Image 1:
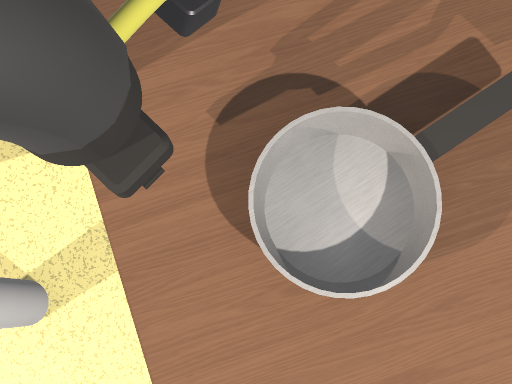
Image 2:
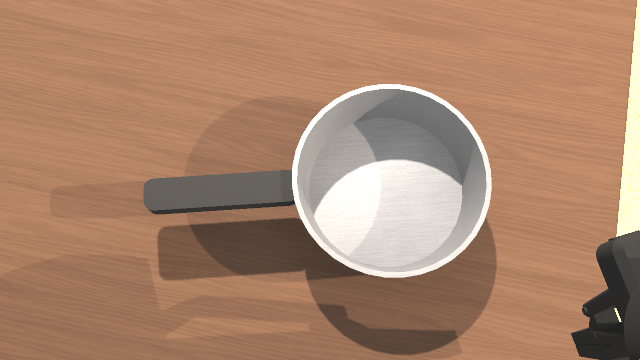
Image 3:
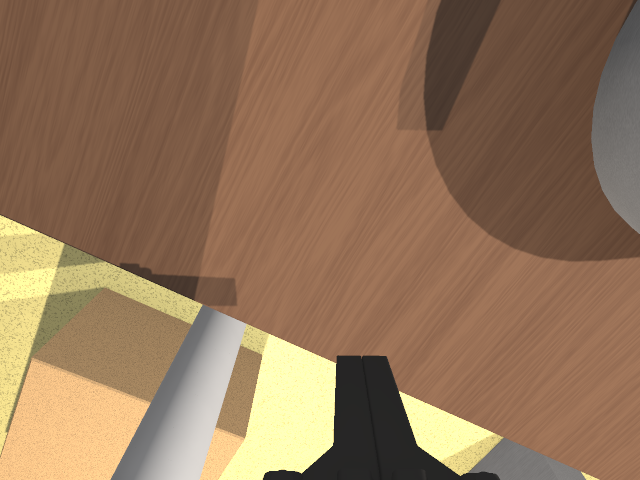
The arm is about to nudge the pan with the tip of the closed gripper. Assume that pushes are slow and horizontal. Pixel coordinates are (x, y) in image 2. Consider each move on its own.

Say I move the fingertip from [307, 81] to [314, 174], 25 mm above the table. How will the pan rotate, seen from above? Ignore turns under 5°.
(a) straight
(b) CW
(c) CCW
c

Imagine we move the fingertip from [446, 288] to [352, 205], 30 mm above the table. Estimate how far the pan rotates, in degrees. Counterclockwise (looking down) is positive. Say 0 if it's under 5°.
-23

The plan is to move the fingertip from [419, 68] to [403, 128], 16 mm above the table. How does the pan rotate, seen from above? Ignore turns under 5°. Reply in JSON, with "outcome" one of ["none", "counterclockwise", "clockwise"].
{"outcome": "none"}

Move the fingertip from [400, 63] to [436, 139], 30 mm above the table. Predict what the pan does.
It slides, and turns clockwise by about 25° (seen from above).

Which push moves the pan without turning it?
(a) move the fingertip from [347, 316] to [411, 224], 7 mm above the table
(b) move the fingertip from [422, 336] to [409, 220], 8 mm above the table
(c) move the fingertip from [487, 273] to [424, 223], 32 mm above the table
(c)

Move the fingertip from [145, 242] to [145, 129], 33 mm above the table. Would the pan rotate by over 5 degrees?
Yes.

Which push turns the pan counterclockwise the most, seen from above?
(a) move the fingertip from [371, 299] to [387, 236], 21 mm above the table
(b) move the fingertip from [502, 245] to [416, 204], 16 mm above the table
(a)
